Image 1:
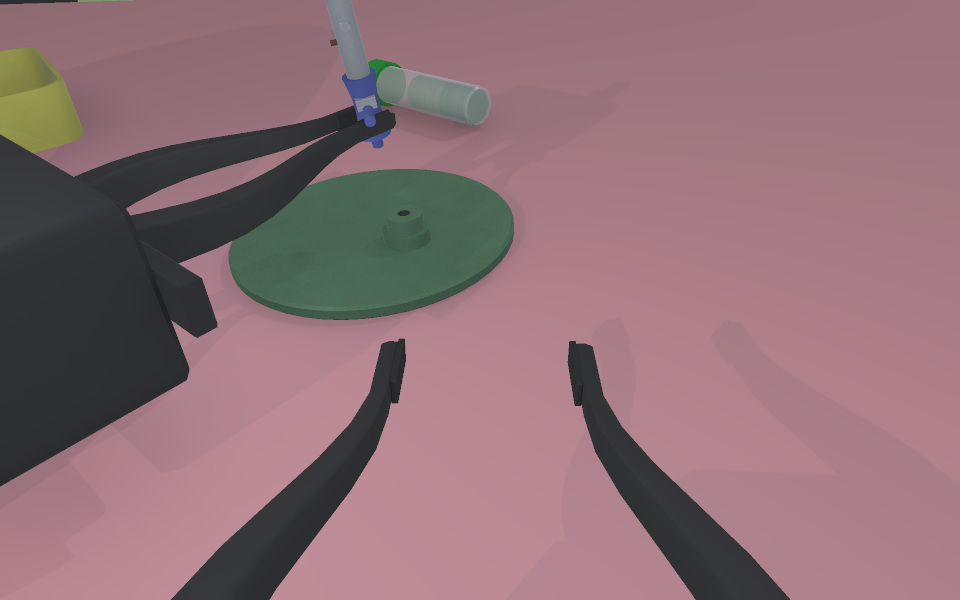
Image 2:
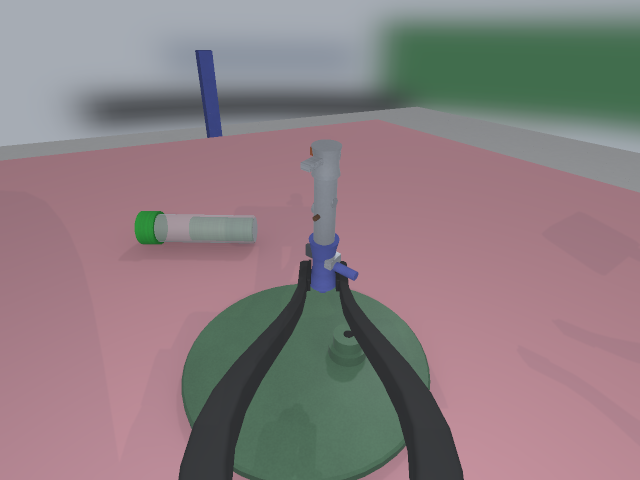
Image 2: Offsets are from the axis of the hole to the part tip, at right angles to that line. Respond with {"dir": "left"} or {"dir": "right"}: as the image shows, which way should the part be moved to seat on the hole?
{"dir": "right"}
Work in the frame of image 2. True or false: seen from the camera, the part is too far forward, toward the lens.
False
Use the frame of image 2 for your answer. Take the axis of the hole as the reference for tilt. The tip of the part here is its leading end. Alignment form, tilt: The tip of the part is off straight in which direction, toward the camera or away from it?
The tip is off straight by 8° away from the camera.
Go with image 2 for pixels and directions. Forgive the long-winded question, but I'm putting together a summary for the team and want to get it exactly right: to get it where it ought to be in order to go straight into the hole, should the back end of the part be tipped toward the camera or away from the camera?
Away
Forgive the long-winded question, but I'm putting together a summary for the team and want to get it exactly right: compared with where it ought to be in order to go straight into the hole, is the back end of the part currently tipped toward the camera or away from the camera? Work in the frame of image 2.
Toward
